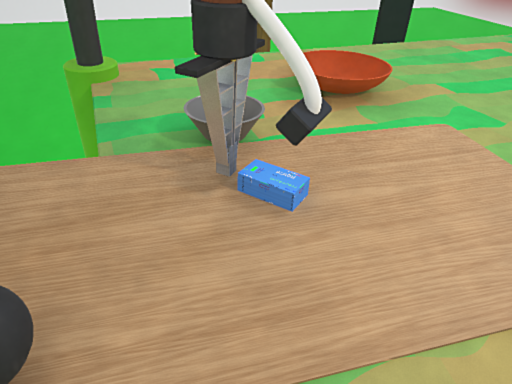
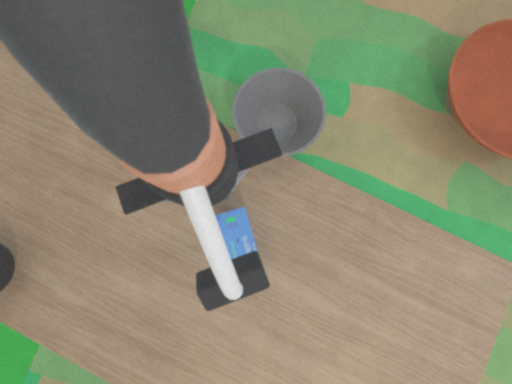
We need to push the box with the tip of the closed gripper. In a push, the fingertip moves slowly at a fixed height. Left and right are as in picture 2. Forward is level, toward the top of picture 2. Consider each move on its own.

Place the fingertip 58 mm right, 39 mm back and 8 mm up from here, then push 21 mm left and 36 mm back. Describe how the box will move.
It slides, and turns clockwise by about 25° (seen from above).

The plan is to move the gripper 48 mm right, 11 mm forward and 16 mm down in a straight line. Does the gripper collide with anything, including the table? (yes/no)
yes

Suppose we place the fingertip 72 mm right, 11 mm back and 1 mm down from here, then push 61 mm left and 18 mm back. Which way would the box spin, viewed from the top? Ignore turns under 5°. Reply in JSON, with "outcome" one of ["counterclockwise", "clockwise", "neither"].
{"outcome": "counterclockwise"}

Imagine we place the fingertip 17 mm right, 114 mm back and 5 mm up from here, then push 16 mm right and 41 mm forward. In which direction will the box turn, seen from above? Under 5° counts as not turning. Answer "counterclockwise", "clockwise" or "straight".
counterclockwise

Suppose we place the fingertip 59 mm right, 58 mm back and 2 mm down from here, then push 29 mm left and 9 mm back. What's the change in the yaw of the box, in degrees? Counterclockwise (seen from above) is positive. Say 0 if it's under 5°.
-30

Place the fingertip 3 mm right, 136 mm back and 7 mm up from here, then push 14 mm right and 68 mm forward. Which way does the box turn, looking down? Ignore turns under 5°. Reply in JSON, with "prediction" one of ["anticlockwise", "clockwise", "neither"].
{"prediction": "neither"}
